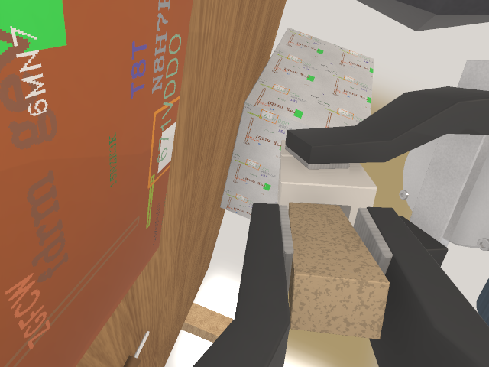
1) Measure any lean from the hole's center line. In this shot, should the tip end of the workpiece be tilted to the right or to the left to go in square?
It should be tilted to the right.

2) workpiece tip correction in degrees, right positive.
3

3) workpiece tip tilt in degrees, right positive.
-3

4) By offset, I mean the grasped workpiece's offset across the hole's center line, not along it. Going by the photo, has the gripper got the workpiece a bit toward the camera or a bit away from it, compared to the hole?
A bit toward the camera, 2.4 mm.

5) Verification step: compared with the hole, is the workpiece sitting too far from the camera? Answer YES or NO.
NO

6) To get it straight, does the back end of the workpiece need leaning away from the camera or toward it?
Away from the camera

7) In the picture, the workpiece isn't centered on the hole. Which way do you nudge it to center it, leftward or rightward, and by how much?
Rightward, 3.2 mm

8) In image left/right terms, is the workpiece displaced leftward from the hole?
Yes
